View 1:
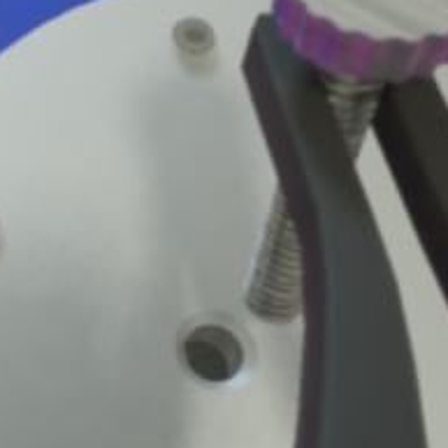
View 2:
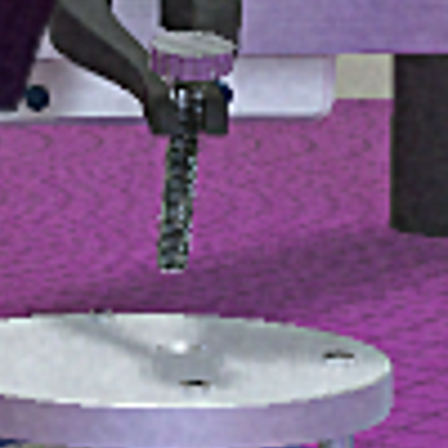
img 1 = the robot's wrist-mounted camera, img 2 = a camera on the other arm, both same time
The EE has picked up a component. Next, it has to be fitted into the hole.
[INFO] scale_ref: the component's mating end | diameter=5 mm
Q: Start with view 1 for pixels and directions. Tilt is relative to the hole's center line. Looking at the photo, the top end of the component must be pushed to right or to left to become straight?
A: right
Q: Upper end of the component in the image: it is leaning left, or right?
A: left
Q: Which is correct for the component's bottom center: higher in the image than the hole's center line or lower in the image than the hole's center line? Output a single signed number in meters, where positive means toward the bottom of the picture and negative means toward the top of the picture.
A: -0.0005
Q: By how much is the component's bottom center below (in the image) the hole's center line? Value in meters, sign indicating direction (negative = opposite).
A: -0.0005
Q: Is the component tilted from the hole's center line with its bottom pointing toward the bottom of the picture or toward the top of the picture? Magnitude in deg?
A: 17° down
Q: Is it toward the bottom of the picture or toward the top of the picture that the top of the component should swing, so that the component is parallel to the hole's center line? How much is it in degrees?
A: 17° down
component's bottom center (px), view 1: (272, 301)
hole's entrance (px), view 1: (216, 350)
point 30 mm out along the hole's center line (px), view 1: (318, 235)
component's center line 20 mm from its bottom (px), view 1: (324, 142)
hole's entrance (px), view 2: (180, 347)
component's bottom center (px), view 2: (171, 265)
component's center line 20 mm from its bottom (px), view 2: (182, 145)
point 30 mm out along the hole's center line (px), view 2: (183, 156)
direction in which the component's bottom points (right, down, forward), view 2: [0.01, 0.90, 0.43]
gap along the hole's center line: 0.0130 m
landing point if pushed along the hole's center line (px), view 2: (170, 348)
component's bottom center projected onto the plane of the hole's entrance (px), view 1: (233, 344)
